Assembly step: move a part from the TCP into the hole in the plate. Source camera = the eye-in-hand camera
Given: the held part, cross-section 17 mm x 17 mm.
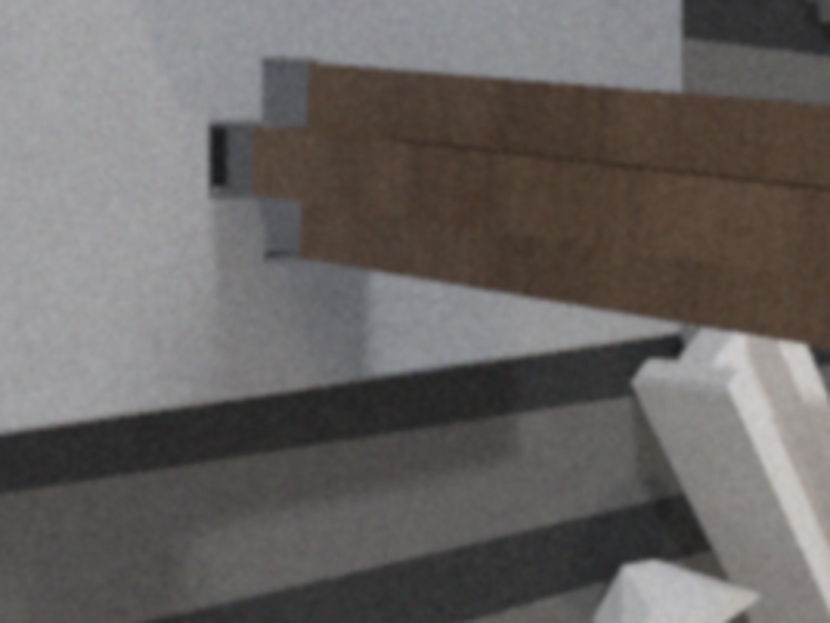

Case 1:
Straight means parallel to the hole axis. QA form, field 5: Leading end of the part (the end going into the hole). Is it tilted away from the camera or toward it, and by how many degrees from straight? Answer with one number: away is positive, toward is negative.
-2.5°
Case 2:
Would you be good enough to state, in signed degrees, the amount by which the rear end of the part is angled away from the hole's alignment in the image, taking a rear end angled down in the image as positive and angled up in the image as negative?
+3.9°
